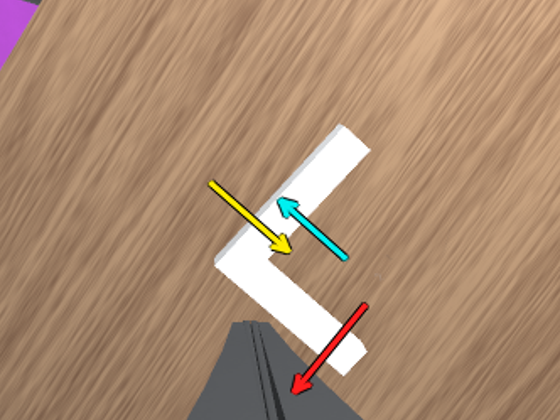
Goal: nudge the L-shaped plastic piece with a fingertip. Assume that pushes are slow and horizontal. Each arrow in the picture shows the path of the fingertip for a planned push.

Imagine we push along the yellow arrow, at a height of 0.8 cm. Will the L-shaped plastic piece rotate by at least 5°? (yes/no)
no
